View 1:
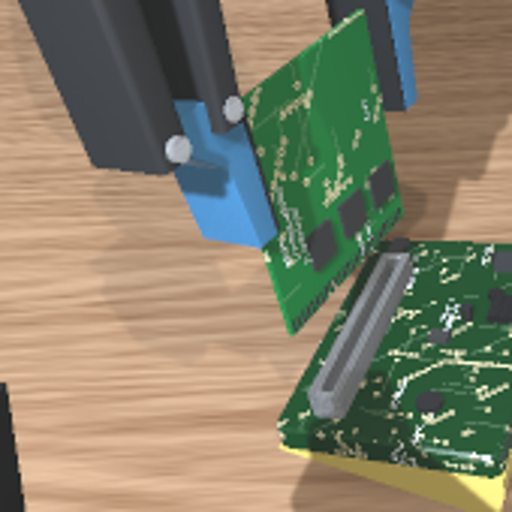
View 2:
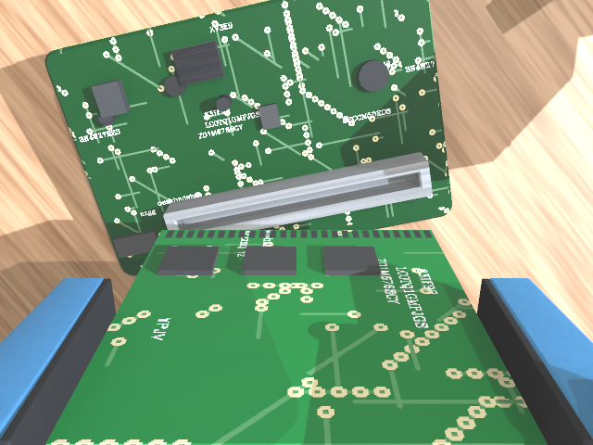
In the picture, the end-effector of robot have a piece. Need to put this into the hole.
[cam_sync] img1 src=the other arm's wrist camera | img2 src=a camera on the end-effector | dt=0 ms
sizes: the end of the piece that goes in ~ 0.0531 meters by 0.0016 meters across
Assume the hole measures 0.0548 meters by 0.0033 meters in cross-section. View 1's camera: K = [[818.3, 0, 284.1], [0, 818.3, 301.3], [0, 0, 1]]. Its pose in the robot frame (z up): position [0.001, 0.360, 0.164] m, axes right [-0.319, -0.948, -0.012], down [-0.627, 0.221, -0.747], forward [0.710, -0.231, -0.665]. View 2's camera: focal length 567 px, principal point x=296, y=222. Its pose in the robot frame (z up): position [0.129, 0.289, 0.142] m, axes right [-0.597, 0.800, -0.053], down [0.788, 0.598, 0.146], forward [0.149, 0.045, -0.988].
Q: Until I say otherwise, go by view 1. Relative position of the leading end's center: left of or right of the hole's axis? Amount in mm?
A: 0.1 mm left

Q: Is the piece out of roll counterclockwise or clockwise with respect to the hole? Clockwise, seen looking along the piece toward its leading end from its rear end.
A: clockwise

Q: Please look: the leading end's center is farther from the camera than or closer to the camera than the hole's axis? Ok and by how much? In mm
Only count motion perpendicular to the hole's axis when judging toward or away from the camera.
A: 0.2 mm farther
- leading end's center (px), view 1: x=350, y=271
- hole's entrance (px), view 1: x=362, y=317
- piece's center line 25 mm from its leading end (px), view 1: x=329, y=185
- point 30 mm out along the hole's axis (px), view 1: x=338, y=221
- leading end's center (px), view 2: x=296, y=233
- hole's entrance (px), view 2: x=296, y=204
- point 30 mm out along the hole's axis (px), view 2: x=296, y=267
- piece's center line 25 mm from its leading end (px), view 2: x=296, y=297
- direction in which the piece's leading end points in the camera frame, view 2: [0.00, -0.39, 0.92]
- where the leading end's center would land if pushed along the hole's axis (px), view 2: x=296, y=205
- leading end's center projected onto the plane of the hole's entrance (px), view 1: x=362, y=317

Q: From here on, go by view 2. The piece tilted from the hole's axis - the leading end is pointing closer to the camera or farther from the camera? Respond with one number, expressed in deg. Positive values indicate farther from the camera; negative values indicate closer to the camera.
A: 0
